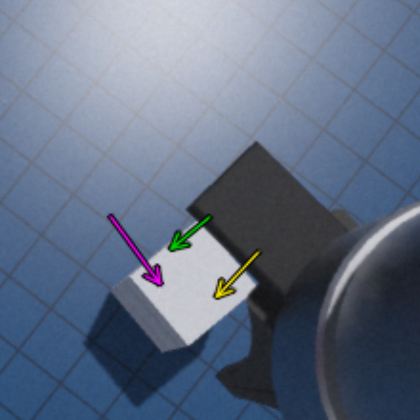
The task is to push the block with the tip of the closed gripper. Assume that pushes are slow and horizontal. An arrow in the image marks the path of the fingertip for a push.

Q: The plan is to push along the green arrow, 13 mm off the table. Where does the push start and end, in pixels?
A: From (209, 217) to (171, 248)

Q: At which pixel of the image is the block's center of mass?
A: (179, 288)

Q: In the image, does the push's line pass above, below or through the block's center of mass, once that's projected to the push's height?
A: Above it

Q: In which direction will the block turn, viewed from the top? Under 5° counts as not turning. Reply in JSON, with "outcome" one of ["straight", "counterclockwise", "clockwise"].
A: {"outcome": "counterclockwise"}
